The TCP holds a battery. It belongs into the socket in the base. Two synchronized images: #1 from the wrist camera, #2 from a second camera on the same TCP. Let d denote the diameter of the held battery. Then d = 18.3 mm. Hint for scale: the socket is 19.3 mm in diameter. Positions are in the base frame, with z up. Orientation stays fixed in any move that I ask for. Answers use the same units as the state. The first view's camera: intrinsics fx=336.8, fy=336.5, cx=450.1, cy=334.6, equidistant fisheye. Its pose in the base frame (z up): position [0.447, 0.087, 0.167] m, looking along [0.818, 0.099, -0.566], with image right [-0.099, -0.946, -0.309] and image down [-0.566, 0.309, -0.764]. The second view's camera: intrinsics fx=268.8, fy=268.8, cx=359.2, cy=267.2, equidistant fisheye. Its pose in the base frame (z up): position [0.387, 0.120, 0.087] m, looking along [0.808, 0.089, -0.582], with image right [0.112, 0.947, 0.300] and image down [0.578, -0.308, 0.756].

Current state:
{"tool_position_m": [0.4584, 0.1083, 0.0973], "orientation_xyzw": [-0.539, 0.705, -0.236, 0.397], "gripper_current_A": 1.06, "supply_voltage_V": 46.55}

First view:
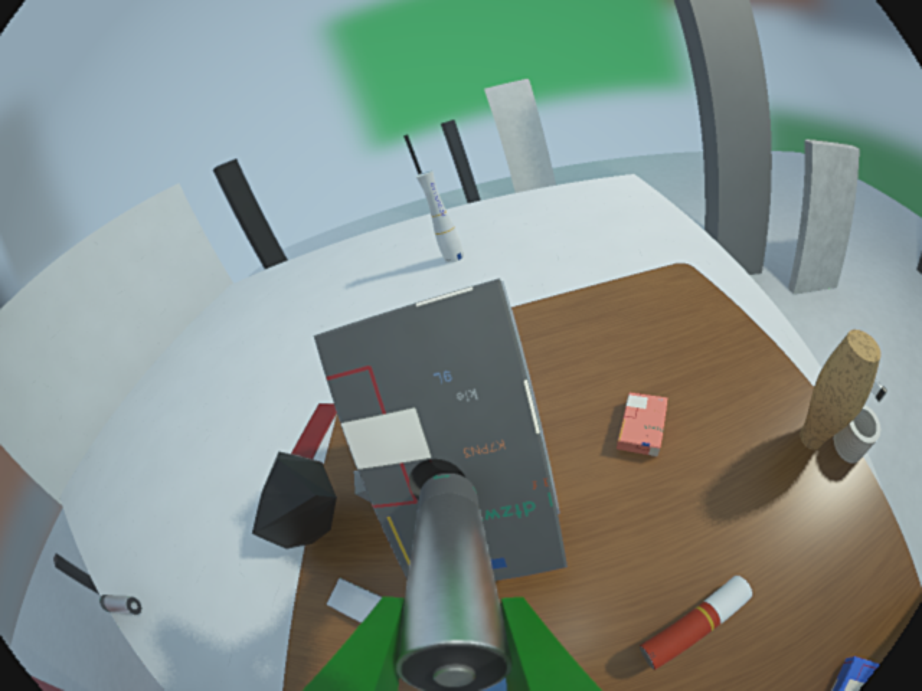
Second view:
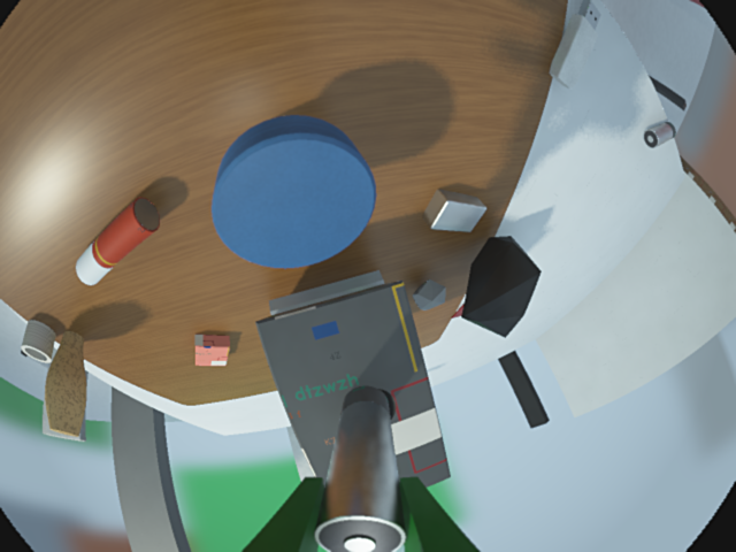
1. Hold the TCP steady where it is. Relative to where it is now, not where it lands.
[0.0000, 0.0000, 0.0000]
